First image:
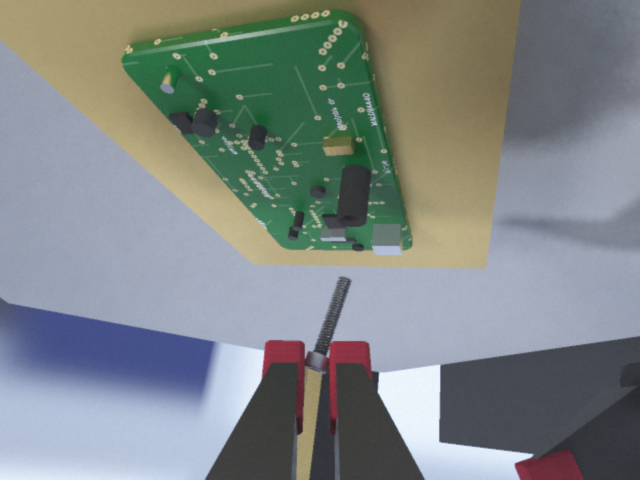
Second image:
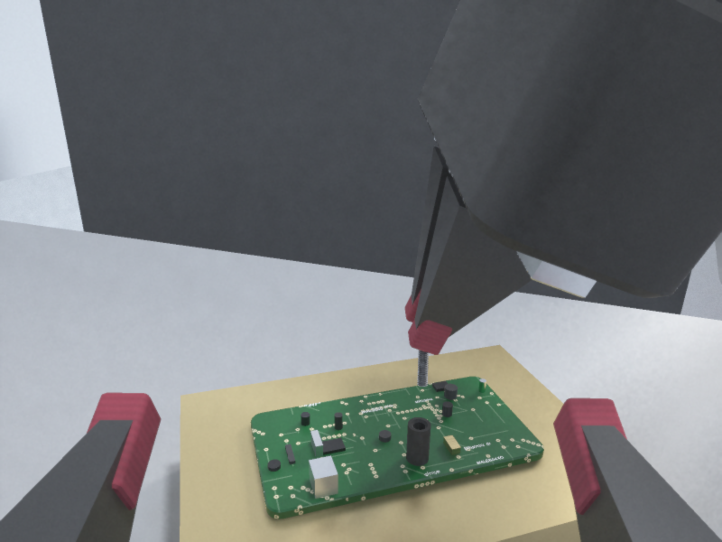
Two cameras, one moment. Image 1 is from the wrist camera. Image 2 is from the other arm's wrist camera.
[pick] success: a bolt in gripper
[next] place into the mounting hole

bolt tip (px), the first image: [345, 278]
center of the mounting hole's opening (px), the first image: [351, 220]
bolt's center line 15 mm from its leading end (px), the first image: [327, 330]
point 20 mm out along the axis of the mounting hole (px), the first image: [344, 285]
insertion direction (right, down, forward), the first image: [0.13, -0.91, 0.40]
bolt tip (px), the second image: [422, 384]
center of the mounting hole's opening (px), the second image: [419, 424]
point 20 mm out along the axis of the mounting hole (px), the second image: [421, 380]
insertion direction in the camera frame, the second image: [-0.01, 0.93, 0.37]
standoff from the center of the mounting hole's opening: 18.1 mm
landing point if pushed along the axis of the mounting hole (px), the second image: [420, 424]
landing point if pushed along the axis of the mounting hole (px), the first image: [351, 220]
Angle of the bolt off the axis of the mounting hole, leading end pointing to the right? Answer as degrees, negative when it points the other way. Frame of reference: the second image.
+1
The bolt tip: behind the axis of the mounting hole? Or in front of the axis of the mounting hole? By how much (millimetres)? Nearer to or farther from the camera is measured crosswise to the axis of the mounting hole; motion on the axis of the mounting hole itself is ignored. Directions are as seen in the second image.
0.1 mm in front
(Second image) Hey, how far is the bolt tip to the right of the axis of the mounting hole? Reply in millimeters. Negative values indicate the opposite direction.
+0.3
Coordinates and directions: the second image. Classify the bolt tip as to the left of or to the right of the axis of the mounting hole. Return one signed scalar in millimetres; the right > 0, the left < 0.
+0.3
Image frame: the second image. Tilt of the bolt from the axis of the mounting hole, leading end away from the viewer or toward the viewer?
toward
